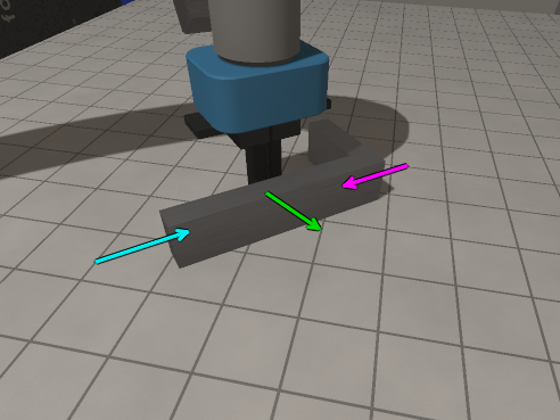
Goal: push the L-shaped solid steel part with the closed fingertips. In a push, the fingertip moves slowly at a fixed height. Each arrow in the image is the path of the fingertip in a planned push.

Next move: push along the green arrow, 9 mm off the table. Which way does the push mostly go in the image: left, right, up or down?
right

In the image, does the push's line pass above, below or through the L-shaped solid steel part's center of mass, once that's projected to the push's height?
Below it

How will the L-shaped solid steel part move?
It slides, and turns counterclockwise by about 25° (seen from above).
